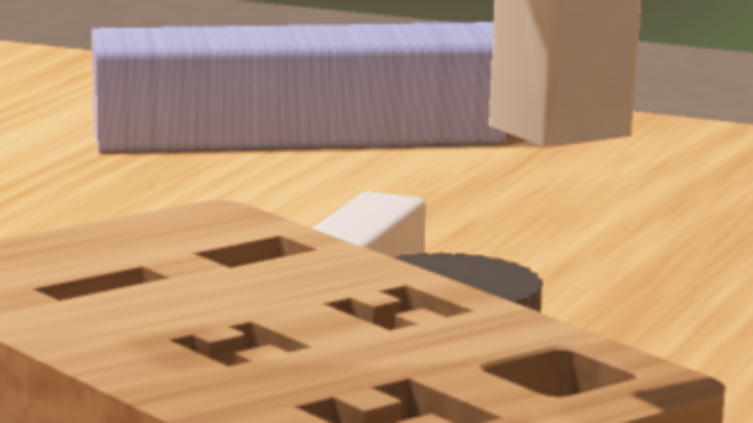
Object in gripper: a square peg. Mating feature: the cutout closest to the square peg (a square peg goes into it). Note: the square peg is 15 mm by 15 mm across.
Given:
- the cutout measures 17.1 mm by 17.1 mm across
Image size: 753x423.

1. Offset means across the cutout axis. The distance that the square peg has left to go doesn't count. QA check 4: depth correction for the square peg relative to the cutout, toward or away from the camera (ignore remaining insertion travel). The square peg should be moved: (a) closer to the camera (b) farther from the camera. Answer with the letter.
a
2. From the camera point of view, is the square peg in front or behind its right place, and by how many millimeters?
Behind, 1.5 mm
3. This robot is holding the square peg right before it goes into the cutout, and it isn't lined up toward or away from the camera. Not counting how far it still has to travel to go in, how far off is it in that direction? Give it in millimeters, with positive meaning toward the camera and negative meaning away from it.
-1.5 mm
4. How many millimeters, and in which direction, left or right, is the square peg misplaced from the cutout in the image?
1.5 mm, left
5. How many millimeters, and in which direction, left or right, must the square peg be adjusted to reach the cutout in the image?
1.5 mm, right
